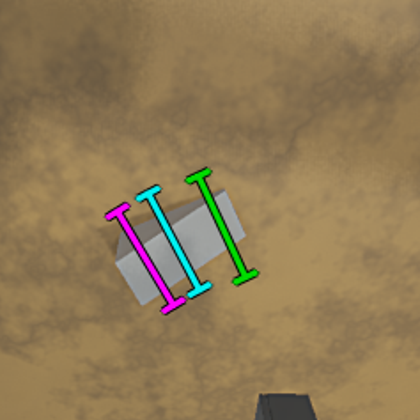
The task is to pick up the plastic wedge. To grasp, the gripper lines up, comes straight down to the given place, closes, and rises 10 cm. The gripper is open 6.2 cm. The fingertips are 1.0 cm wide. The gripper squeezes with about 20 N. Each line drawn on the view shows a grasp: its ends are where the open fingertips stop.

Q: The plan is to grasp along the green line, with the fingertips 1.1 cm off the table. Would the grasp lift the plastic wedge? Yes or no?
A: No
